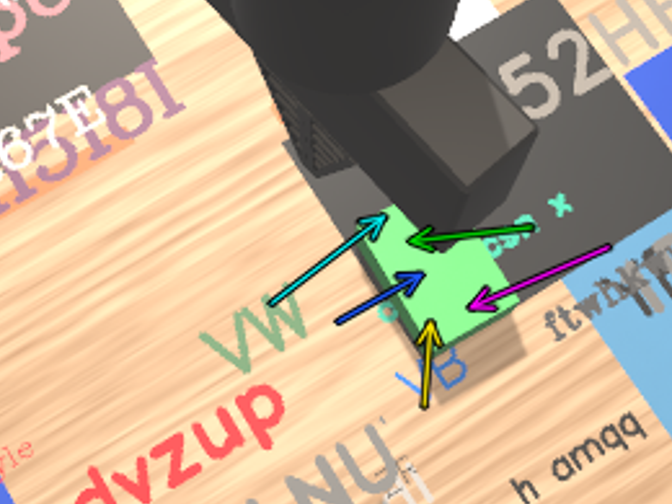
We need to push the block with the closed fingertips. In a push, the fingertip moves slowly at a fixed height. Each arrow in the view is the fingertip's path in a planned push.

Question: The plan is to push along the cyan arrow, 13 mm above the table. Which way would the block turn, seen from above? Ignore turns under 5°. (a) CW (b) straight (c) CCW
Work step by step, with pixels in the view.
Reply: The push goes from (271, 303) to (383, 217).
In the view, it goes mostly right.
The center of mass is at (434, 269).
The push's line passes above the center of mass.
Pushing right, above the center of mass, turns it clockwise.
Answer: a
